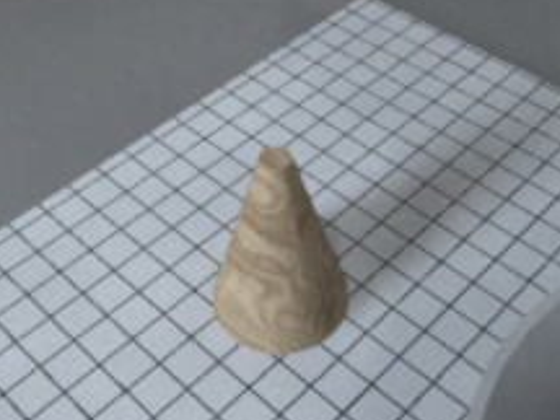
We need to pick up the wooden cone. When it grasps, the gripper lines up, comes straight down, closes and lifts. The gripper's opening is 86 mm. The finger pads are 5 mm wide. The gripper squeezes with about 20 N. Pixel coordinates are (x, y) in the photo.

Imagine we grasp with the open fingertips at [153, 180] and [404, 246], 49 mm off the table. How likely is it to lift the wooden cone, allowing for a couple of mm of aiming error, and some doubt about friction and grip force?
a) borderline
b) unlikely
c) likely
c
